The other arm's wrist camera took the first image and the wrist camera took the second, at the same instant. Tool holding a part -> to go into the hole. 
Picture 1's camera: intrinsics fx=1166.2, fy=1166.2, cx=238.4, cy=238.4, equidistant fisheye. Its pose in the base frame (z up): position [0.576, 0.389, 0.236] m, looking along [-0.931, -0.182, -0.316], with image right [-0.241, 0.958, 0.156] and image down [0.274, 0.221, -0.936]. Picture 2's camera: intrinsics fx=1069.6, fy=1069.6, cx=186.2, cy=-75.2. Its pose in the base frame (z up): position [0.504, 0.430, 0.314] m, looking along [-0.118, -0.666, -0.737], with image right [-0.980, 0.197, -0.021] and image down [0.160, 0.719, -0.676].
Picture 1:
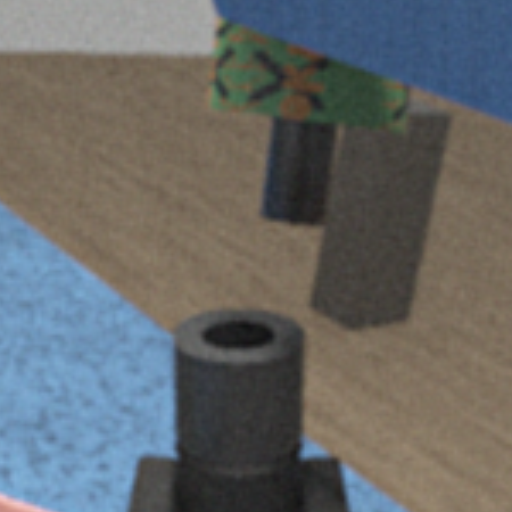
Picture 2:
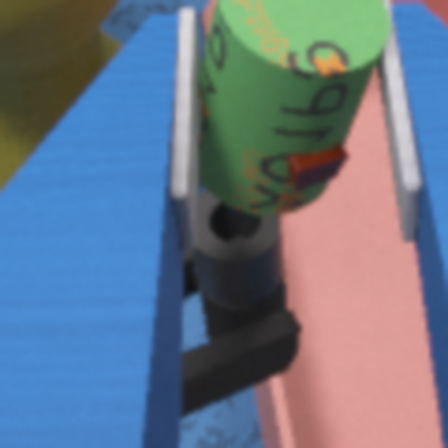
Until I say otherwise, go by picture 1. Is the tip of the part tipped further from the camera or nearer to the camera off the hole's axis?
nearer

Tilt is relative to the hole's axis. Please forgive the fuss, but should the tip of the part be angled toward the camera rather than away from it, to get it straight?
No

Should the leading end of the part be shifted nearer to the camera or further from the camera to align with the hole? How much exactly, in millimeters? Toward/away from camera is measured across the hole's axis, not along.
0 mm

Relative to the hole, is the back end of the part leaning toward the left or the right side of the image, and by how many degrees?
Toward the right side, 7 degrees

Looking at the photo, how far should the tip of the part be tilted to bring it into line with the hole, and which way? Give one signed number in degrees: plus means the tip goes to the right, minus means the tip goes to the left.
7°
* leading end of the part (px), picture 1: x=292, y=221
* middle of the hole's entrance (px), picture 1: x=238, y=334
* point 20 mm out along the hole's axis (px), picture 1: x=238, y=94
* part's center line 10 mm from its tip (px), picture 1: x=308, y=95
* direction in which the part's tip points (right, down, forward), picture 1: [-0.12, 0.99, 0.12]
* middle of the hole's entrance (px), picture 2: x=234, y=219
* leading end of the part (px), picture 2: x=244, y=195
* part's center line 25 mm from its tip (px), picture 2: x=294, y=37
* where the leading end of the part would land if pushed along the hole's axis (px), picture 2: x=250, y=248
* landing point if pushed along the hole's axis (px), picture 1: x=290, y=334
